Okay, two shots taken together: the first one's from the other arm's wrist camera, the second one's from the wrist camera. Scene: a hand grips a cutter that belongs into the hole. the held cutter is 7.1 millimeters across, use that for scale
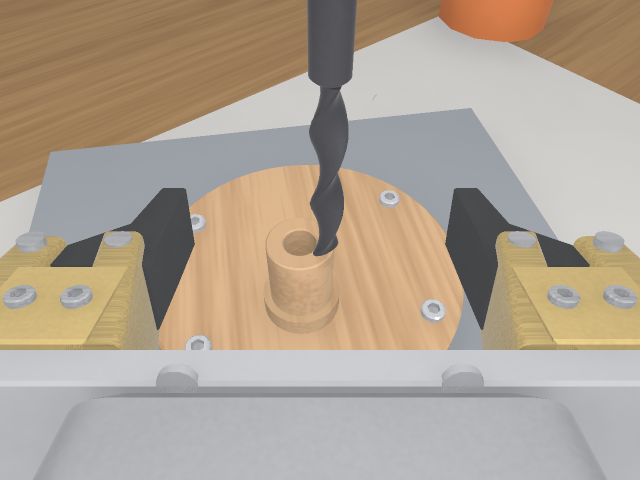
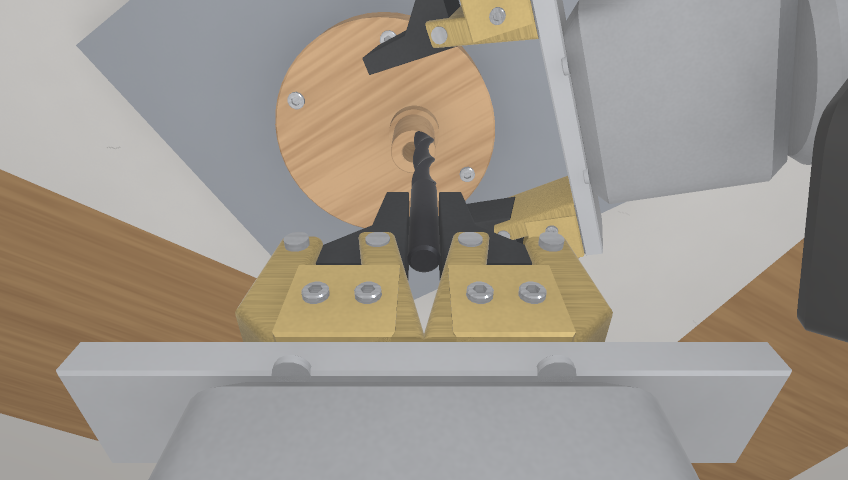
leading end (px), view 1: (325, 247)
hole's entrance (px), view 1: (299, 241)
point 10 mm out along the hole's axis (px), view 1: (298, 213)
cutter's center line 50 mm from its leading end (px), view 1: (331, 33)
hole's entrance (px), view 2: (413, 152)
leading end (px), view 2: (423, 137)
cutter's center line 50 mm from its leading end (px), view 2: (423, 201)
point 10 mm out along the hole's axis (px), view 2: (412, 163)
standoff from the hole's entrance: 5.7 mm
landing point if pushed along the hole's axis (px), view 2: (423, 132)
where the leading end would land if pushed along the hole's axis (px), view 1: (325, 263)
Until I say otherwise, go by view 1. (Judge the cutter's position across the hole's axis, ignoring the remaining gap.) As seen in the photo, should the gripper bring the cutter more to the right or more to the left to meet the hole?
It should bring it more to the left.
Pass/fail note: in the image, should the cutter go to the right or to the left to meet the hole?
To the left
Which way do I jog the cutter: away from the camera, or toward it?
away
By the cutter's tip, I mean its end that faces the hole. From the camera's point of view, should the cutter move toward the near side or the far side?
Toward the far side.
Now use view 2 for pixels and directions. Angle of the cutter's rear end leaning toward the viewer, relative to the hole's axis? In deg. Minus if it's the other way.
0.0
